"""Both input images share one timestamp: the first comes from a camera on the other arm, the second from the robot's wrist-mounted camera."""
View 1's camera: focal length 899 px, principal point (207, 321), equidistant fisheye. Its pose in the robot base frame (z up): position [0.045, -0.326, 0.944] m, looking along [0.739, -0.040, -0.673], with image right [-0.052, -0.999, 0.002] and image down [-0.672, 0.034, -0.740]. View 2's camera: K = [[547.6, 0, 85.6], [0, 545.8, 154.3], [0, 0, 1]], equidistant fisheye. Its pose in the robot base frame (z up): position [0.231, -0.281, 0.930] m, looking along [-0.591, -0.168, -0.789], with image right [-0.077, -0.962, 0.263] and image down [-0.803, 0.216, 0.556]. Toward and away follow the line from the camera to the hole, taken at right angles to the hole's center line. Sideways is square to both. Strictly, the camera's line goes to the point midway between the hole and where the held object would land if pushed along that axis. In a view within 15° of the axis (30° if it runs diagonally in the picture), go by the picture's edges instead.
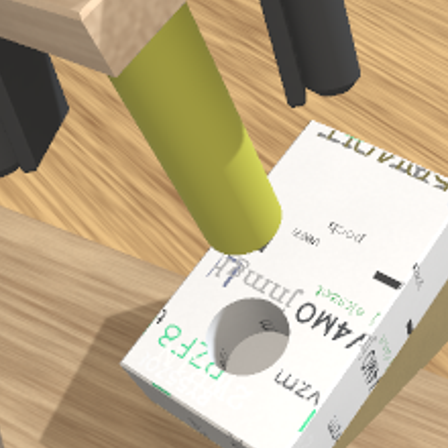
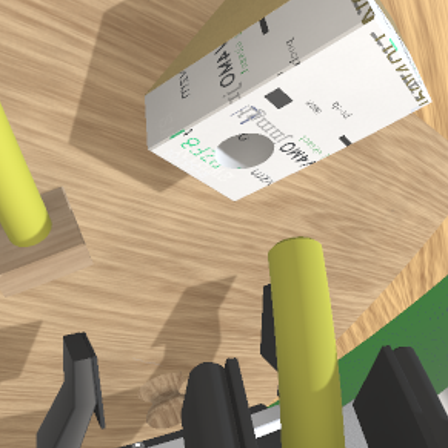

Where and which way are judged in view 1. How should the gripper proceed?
Swing the held piece's rear end 2° nearer to the camera, pivoting on its tip. Move the held piece 7 mm to the left and 1 mm nearer to the camera. Then slide it straight in.
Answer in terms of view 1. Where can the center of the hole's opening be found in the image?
(247, 335)
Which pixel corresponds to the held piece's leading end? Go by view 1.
(244, 224)
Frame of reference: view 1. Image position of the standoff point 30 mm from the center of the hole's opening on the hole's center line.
(195, 241)
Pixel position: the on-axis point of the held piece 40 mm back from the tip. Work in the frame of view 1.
(138, 25)
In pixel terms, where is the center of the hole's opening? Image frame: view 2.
(244, 151)
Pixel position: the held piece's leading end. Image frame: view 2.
(294, 247)
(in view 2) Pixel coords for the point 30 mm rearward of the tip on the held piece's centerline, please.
(309, 387)
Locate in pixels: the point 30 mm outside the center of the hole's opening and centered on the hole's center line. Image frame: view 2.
(262, 268)
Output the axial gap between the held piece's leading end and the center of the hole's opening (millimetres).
27 mm
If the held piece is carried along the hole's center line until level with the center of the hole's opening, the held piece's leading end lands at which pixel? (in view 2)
(274, 144)
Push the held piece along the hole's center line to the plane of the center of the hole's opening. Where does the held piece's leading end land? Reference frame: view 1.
(283, 311)
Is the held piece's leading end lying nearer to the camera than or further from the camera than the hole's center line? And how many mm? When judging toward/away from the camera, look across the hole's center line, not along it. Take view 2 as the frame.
nearer, 1 mm
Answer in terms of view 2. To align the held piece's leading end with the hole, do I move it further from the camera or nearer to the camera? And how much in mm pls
further, 1 mm
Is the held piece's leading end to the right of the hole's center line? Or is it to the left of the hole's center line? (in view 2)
right
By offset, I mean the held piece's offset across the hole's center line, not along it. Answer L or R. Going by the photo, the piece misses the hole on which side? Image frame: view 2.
R
